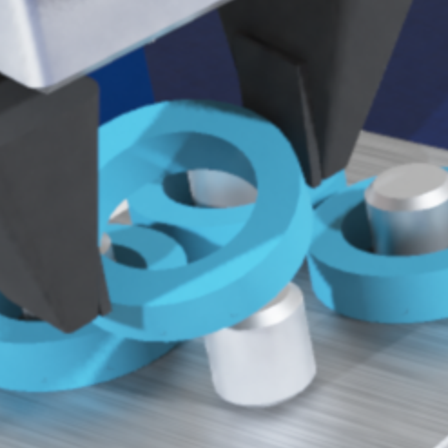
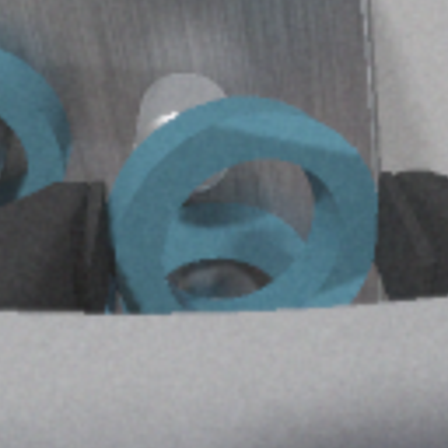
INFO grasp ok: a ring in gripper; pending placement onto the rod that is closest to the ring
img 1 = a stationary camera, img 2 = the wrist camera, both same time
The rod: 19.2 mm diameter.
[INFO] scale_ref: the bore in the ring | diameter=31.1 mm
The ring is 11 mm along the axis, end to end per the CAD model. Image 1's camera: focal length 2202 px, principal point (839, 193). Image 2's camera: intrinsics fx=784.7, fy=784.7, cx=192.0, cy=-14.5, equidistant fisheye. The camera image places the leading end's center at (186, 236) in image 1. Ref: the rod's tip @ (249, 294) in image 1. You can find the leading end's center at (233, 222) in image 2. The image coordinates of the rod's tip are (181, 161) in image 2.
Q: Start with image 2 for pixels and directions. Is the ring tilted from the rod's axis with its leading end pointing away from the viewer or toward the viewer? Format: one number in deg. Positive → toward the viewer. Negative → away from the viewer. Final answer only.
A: -16

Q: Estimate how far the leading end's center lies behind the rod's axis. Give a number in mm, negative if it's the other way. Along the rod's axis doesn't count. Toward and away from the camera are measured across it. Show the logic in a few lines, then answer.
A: Image 2: leading end at (233, 222), rod at (181, 161)
Image 1: leading end at (186, 236), rod at (249, 294)
Let g be the gap along the axis, d the offset away from image 2's camera, and s the offset to the right in image 2
s ≈ 10.0 mm
In image 2 it looks 10.2 mm out along the axis: 0.57 g + 0.82 d - 0.05 s = 10.2
In image 1 it looks 12.7 mm out along the axis: 0.87 g + 0.41 d - 0.27 s = 12.7
Solving: g = 17.2 mm, d = 1.1 mm
So: +1.1

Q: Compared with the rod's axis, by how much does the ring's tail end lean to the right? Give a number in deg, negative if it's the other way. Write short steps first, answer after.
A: Leading end at (233, 222)
10 mm back along its center line: (252, 244)
If it were straight, that would be at (233, 259)
The difference has a component of 18.4 px to the right
At about 6.04 px/mm, that's 18.4 / 6.04 = 3.0 mm
Its tail end leans asin(3.0 / 10) = 17° that way, so its leading end points to the left
So: +17

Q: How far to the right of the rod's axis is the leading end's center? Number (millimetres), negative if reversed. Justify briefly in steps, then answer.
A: Leading end at (233, 222), rod at (181, 161)
Gap along the axis ≈ 17.1 mm
Pushed straight on, it lands at (232, 167)
Its miss has a component of 51.3 px to the right
Scale that way ≈ 5.15 px/mm
Offset = 51.3 / 5.15 = 10.0 mm
So: +10.0

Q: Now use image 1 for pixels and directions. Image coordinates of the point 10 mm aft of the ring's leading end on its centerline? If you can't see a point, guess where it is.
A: (172, 203)

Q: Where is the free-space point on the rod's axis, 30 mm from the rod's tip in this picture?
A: (221, 154)

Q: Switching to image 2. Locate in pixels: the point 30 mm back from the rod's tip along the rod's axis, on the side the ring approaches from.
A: (172, 264)

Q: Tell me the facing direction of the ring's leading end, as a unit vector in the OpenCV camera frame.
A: [-0.28, -0.10, 0.96]

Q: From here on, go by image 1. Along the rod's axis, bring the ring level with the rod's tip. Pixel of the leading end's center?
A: (202, 316)
